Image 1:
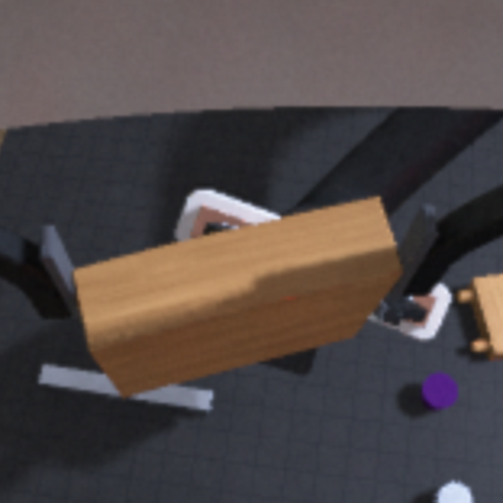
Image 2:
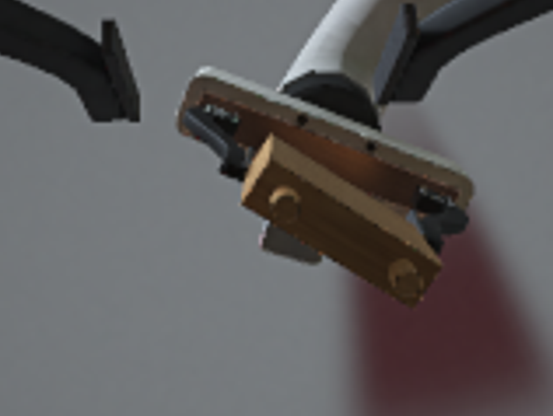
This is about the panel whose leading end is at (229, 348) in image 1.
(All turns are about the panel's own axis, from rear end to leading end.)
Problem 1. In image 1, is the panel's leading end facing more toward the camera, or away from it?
Away
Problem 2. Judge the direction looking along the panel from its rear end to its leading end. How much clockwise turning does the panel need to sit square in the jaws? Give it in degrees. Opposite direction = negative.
11
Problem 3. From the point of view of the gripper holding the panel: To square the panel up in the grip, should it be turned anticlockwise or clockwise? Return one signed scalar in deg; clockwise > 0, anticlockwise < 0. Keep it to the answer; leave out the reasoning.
11
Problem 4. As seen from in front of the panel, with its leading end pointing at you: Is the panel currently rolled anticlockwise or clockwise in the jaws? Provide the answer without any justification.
Clockwise
